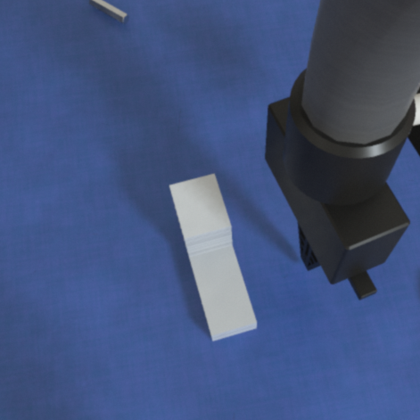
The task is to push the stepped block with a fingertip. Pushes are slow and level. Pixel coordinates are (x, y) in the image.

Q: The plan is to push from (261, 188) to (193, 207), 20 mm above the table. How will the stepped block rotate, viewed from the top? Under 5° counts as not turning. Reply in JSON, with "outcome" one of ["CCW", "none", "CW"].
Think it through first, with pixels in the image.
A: In the image, it goes mostly left.
The center of mass is at (208, 243).
The push's line passes above the center of mass.
Pushing left, above the center of mass, turns it counterclockwise.
Answer: {"outcome": "CCW"}
